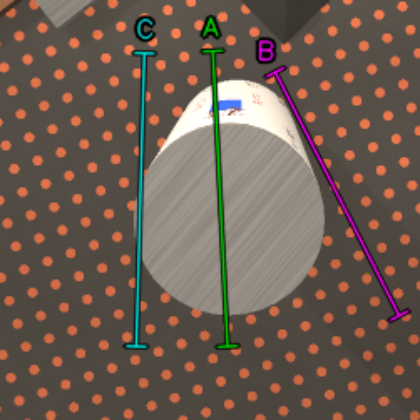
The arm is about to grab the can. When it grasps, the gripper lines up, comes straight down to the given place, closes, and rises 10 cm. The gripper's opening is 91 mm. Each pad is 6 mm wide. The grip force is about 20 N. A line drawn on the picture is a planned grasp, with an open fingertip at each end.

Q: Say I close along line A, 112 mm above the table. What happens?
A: It's held firmly, and lifts cleanly.
